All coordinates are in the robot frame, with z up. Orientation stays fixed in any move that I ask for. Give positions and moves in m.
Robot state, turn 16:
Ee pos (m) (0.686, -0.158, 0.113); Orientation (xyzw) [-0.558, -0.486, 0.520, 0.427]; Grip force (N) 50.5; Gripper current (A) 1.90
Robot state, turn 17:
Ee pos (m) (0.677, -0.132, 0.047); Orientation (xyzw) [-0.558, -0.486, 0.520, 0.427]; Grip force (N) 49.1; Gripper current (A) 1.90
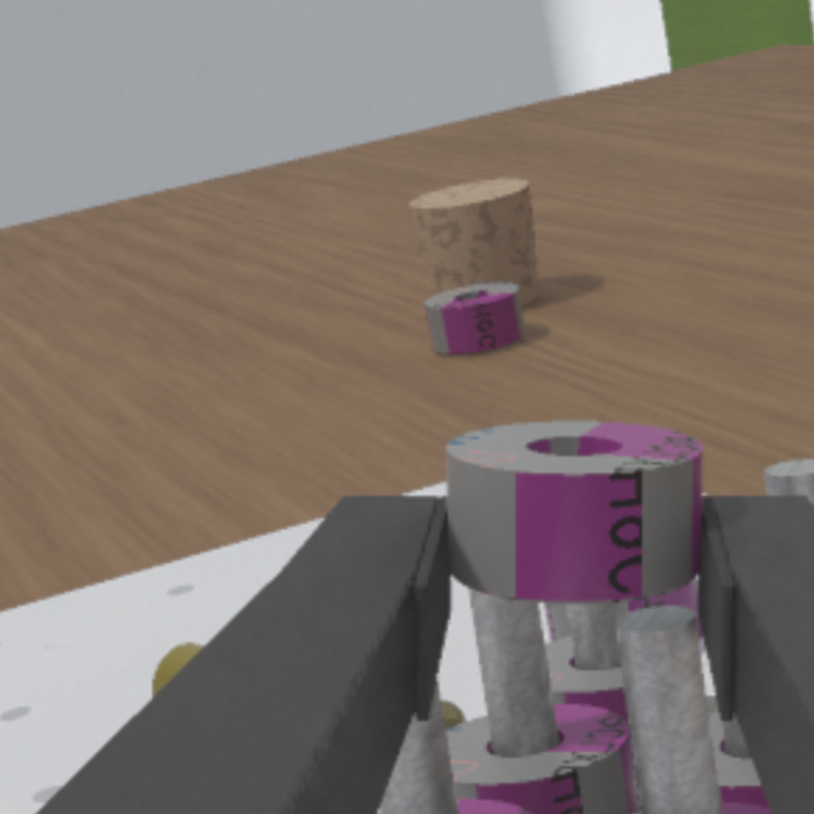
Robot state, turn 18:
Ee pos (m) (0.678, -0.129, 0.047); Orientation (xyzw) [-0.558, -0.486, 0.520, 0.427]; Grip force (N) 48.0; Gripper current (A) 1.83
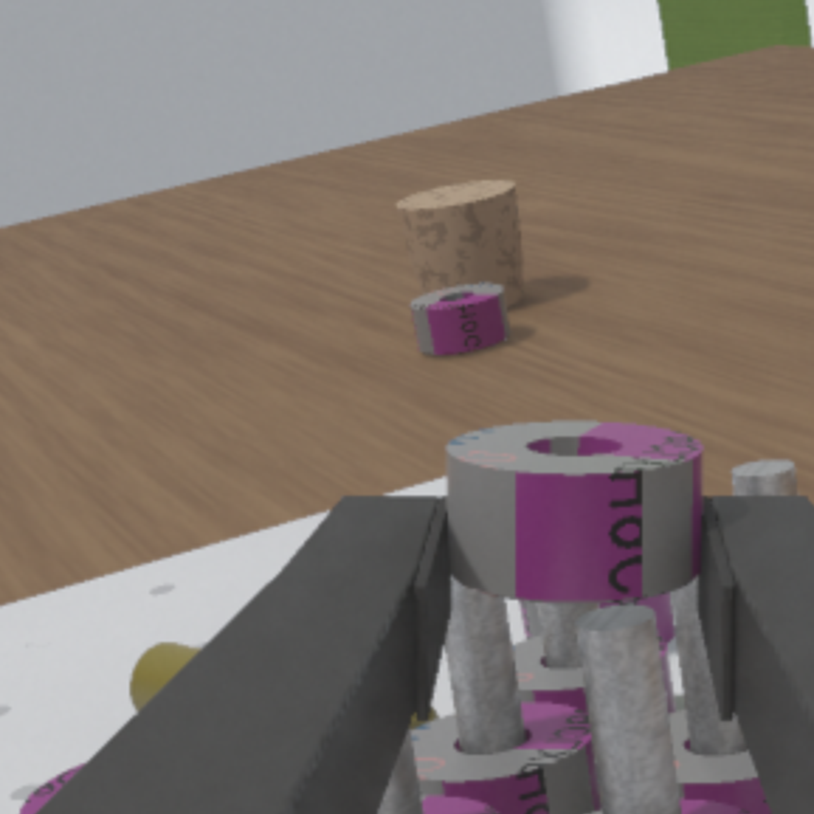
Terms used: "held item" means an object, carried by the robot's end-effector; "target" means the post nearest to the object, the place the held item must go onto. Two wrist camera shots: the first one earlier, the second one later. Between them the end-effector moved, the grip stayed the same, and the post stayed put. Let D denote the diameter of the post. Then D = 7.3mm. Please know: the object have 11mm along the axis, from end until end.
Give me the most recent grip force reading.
48.0 N
